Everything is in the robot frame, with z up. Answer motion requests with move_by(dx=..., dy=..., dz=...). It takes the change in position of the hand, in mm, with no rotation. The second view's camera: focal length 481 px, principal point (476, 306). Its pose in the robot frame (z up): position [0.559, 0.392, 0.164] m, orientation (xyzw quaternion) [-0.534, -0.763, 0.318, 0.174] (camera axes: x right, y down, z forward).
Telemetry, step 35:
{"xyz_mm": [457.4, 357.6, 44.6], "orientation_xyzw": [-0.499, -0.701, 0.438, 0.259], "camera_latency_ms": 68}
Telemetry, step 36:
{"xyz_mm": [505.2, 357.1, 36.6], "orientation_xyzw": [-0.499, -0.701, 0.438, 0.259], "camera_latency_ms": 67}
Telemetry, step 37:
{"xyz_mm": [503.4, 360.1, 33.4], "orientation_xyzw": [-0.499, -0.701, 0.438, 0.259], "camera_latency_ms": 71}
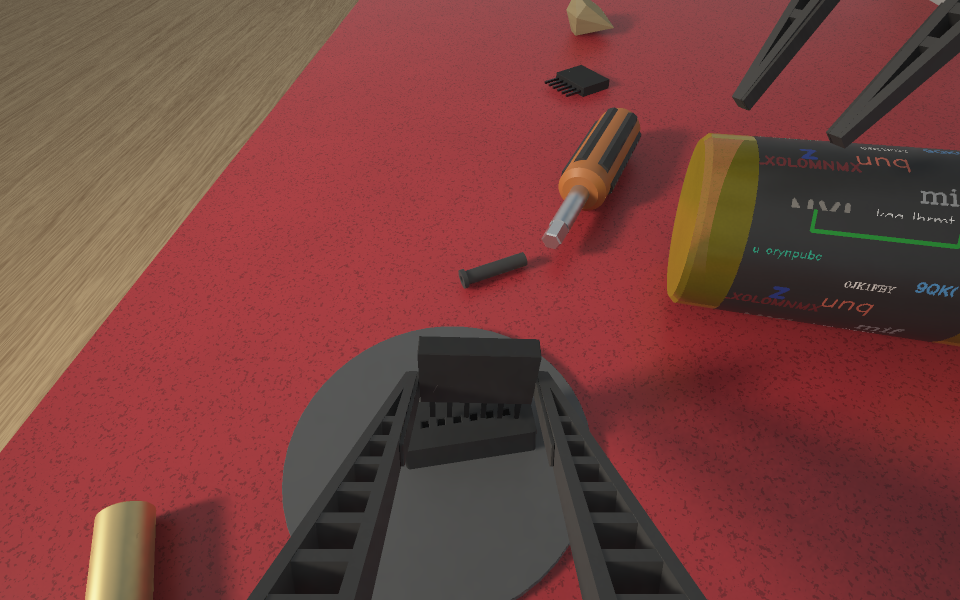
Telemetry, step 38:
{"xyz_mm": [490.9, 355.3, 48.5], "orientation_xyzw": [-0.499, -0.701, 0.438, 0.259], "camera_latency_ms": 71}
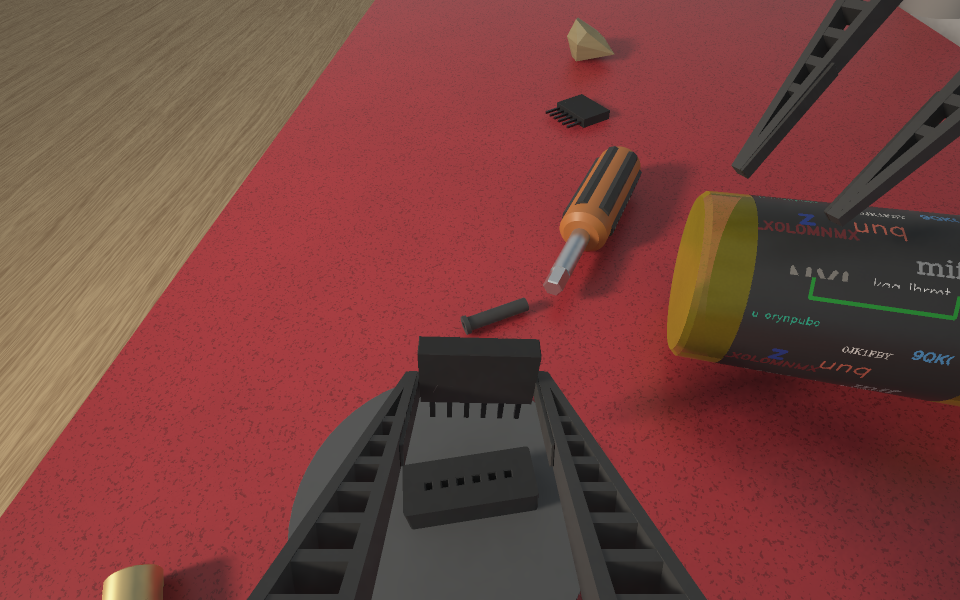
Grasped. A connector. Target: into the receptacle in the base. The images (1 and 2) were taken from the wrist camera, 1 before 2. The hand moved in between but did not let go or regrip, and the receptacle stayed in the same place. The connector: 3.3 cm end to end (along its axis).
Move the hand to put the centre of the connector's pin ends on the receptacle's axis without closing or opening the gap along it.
move_by(dx=12.7, dy=1.6, dz=0.0)
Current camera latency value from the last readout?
71 ms
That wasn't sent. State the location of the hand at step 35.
[457.4, 357.6, 44.6]
